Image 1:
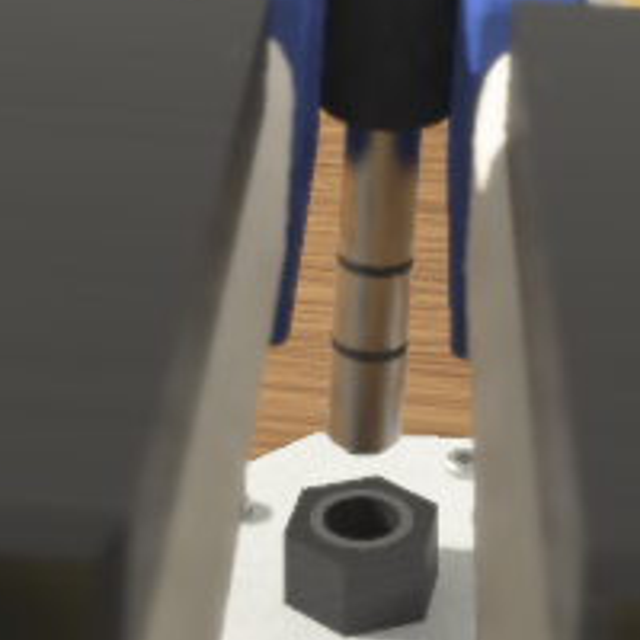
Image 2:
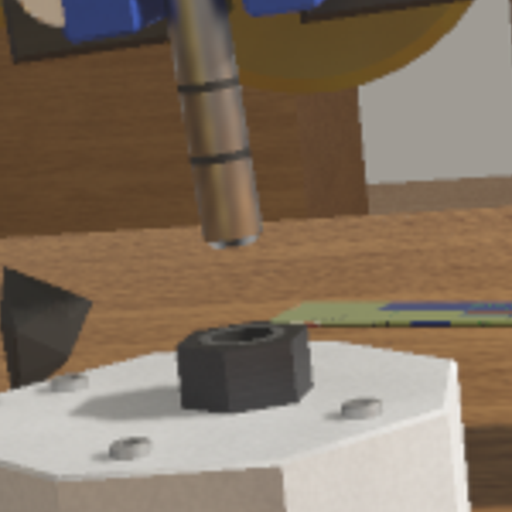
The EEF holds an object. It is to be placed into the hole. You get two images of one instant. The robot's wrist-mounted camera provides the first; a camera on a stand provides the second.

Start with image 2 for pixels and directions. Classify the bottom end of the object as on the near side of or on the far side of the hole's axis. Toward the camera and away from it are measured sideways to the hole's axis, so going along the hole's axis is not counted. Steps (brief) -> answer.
Image 2: bottom at (234, 243), hole at (241, 335)
Image 1: bottom at (362, 442), hole at (361, 518)
Let g be the gap along the axis, d the offset away from image 2's camera, and s the offset to the right in image 2
s ≈ 0.2 mm
In image 2 it looks 9.7 mm out along the axis: 0.98 g + 0.21 d = 9.7
In image 1 it looks 6.0 mm out along the axis: 0.85 g - 0.53 d - 0.05 s = 6.0
Solving: g = 9.2 mm, d = 3.4 mm
So: Far side
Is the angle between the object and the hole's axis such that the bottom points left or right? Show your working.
Bottom at (234, 243)
20 mm back along its center line: (203, 55)
If it were straight, that would be at (214, 54)
The difference has a component of 11.0 px left
At about 9.71 px/mm, that's 11.0 / 9.71 = 1.1 mm
Its tail end leans asin(1.1 / 20) = 3° that way, so its bottom points right
So: Right
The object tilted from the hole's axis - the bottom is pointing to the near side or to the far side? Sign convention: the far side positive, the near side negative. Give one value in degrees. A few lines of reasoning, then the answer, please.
If it were straight, the object would be seen about 81° from end-on
It's seen about 81° from end-on
Its tail end leans 81 - 81 = 0°
So: 0
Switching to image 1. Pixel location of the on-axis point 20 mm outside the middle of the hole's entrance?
(362, 305)
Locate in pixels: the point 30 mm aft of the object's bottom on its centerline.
(385, 106)
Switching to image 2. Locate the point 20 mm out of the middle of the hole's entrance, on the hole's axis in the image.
(222, 146)
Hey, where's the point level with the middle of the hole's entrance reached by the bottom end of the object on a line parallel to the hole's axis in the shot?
(243, 328)
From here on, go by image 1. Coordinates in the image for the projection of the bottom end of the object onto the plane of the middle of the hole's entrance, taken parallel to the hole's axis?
(362, 540)
